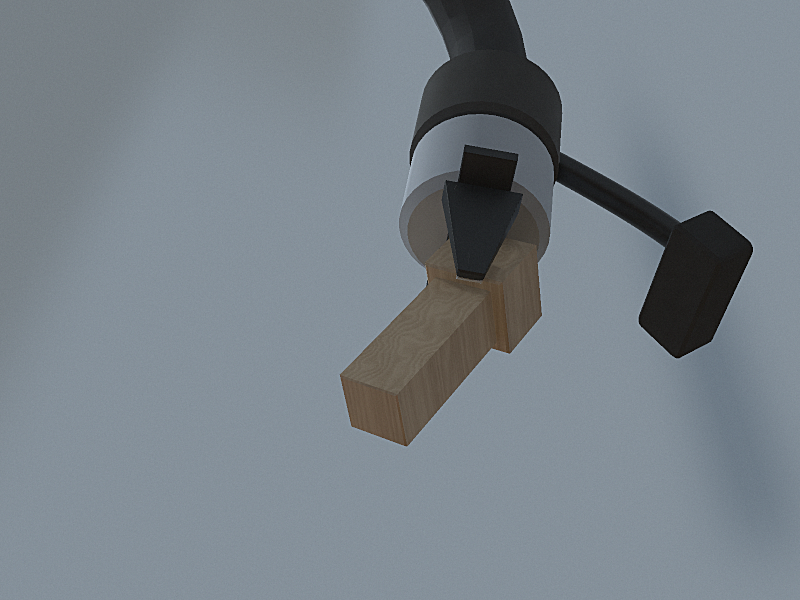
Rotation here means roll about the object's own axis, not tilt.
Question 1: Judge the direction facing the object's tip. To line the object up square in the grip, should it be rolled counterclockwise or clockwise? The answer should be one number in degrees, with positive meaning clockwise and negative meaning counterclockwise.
+17
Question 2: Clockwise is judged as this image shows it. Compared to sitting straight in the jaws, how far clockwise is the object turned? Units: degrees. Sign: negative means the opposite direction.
-17
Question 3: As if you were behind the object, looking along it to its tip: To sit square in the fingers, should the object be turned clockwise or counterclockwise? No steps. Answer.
counterclockwise
